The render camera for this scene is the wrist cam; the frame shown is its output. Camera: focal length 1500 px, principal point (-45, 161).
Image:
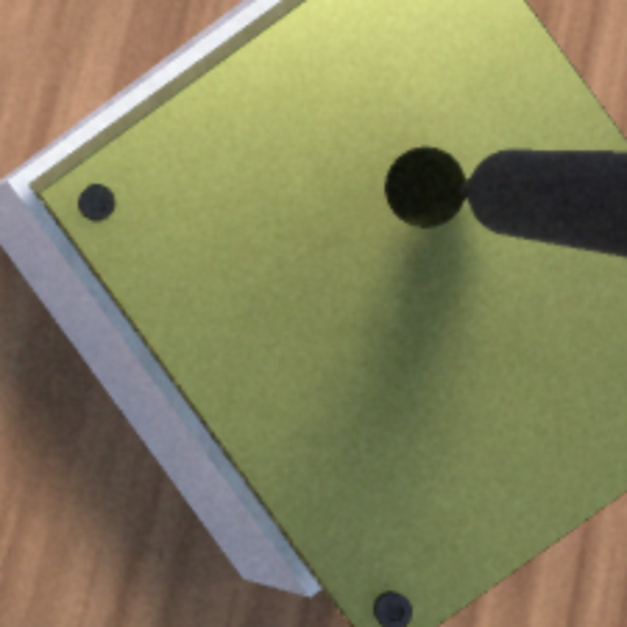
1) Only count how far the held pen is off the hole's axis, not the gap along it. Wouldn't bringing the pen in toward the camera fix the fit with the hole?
Yes
